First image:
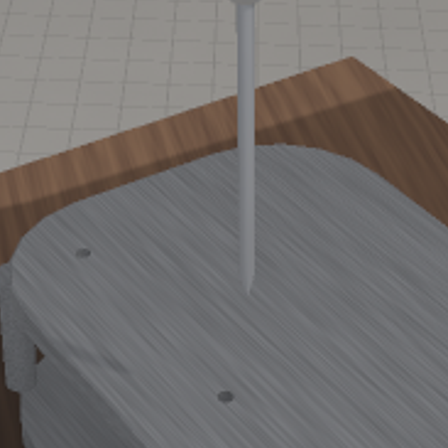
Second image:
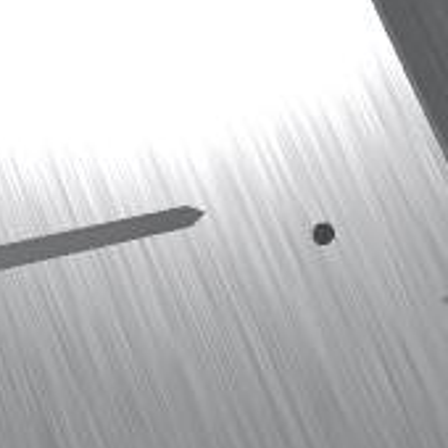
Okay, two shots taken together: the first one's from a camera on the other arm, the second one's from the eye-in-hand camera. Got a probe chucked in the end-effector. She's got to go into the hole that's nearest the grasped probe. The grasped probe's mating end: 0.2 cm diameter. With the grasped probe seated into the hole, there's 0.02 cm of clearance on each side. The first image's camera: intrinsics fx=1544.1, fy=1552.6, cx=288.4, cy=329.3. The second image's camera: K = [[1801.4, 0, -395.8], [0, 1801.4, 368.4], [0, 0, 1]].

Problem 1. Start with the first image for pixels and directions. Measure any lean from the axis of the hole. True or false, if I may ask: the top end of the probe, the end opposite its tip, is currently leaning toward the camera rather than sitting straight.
False

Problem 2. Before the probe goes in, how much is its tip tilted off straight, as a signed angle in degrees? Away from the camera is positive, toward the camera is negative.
-10°

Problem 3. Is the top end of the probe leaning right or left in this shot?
Left.

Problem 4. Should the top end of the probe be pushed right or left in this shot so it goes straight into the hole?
Right.

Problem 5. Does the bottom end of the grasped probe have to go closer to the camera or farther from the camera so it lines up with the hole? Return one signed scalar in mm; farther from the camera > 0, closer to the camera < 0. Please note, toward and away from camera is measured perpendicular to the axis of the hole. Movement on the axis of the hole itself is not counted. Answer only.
0.7
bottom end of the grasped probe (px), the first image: (246, 294)
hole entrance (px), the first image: (225, 396)
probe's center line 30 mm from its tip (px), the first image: (245, 70)
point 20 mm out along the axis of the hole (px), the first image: (229, 279)
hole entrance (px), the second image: (323, 233)
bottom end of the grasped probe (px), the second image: (203, 212)
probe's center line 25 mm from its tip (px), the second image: (45, 247)
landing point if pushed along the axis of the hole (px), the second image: (302, 223)
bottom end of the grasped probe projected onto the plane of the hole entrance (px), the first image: (242, 400)

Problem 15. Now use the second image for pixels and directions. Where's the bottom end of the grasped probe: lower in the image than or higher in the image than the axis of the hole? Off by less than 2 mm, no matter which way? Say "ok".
ok
